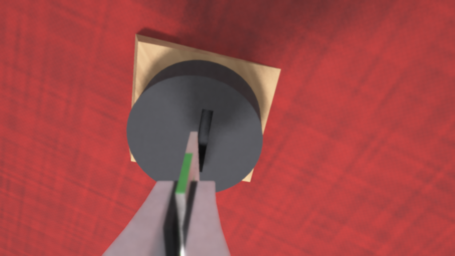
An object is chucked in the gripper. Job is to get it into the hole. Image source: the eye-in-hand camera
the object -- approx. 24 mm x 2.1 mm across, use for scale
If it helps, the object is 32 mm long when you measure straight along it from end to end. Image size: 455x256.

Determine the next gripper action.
Tilt the object's rear end 4 deg further from the camera, pivoting on its leading end. Roll it 11 deg clockwise, as seen from its rear end. Move the object 0.06 cm to the right and 0.21 cm nearer to the camera. Then slide it straight in.

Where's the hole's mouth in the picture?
(202, 142)

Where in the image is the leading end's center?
(195, 164)

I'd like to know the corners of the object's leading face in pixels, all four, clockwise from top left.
(190, 131), (197, 131), (200, 195), (193, 195)

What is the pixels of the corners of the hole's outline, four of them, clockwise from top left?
(202, 108), (213, 110), (202, 172), (191, 170)

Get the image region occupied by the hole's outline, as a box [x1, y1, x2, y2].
[191, 108, 213, 172]

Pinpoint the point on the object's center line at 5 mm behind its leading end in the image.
(194, 173)

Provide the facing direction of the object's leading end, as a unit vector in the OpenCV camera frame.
[0.01, -0.42, 0.91]

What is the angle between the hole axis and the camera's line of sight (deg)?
31

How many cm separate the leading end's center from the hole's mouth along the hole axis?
1.13 cm

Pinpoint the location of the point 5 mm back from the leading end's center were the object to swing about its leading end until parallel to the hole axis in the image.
(193, 173)

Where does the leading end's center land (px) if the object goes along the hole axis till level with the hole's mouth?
(199, 146)
